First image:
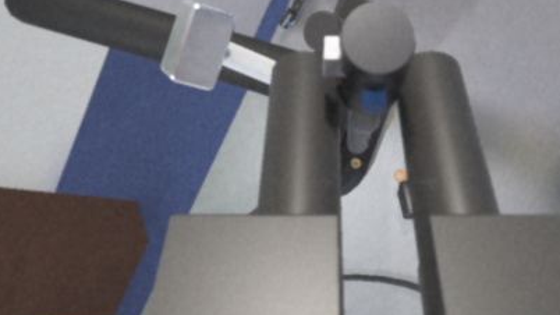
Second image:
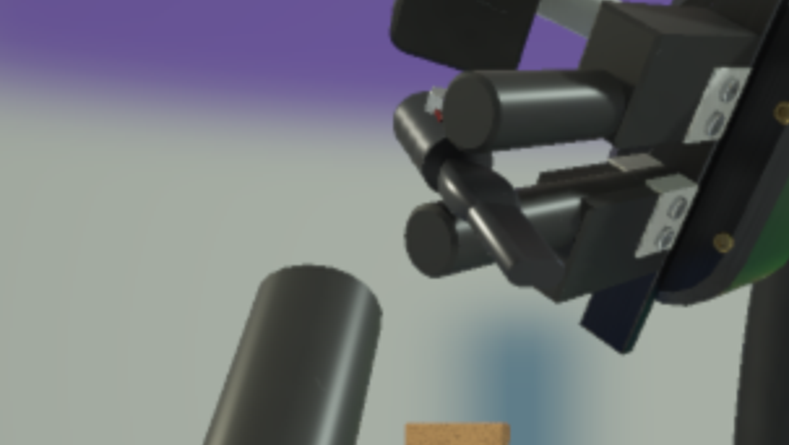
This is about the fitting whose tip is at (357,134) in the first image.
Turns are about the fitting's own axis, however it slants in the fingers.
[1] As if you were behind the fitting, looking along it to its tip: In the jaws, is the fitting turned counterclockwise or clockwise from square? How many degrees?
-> clockwise, 1 degree
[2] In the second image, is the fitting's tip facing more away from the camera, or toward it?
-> toward
